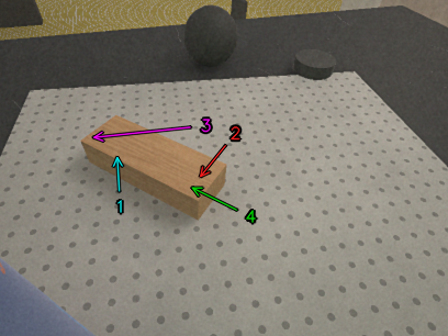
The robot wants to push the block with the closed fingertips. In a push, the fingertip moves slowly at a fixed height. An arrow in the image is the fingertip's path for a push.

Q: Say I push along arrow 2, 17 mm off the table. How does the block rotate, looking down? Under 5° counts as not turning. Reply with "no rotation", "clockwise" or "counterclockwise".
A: clockwise
